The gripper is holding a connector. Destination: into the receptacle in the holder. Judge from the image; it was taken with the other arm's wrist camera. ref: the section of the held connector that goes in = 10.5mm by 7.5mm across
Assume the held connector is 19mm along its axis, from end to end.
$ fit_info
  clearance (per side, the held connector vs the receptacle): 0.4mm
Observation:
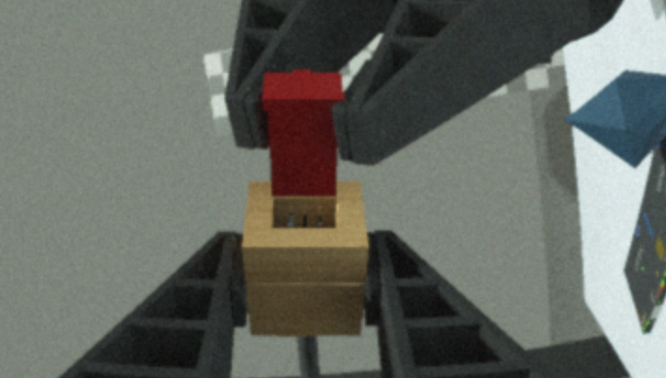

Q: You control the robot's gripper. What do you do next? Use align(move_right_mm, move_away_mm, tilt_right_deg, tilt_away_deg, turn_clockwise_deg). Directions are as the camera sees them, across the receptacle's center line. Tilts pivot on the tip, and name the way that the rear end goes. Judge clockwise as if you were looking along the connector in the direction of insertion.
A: align(0.2, 0.0, 0, 0, 0)
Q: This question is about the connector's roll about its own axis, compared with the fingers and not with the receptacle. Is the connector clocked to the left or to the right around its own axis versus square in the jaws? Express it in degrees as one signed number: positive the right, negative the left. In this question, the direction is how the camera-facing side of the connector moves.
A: 24
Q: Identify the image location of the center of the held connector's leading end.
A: [303, 183]
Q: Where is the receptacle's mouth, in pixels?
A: [305, 212]
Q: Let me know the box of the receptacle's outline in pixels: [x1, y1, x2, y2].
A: [271, 197, 338, 228]
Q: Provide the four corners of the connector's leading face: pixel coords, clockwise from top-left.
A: [273, 170], [334, 169], [336, 197], [271, 197]
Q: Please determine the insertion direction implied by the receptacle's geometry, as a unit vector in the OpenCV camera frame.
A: [0.00, 0.88, 0.47]
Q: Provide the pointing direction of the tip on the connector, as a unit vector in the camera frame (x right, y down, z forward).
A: [0.00, 0.88, 0.47]
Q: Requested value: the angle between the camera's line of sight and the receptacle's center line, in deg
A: 49°
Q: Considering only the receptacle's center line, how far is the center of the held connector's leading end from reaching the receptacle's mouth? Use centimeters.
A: 0.6 cm
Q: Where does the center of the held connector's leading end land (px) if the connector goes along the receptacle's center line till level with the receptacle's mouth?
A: [304, 212]
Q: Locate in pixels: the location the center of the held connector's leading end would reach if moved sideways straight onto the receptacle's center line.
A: [304, 183]
